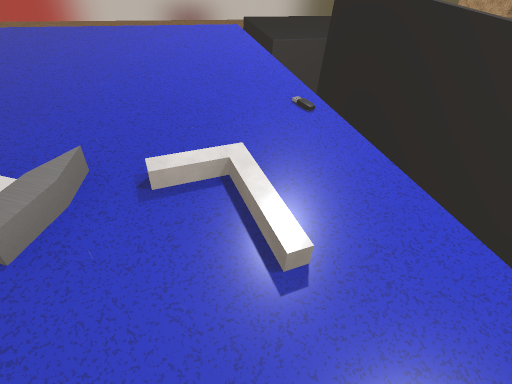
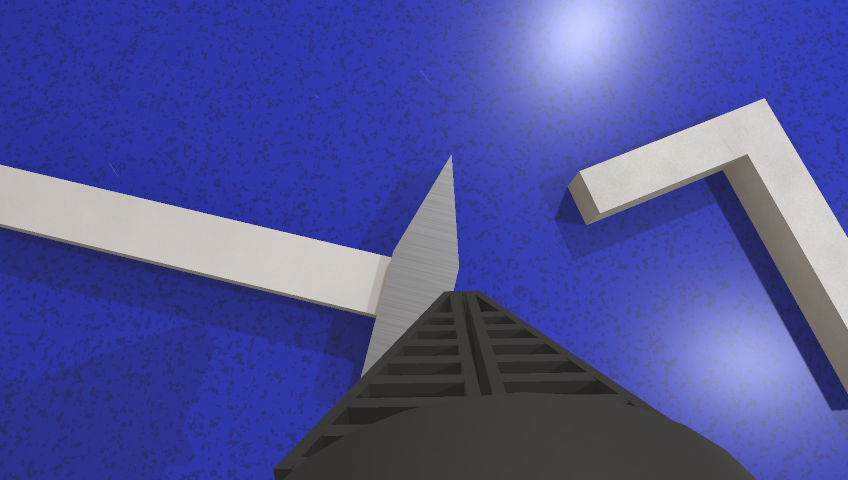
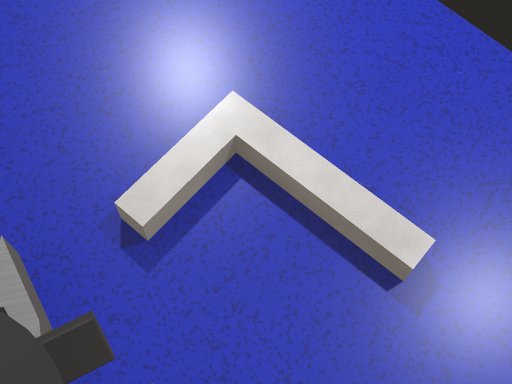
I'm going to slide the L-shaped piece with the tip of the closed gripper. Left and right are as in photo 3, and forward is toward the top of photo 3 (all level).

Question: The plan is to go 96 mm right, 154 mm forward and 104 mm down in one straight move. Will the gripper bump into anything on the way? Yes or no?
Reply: No
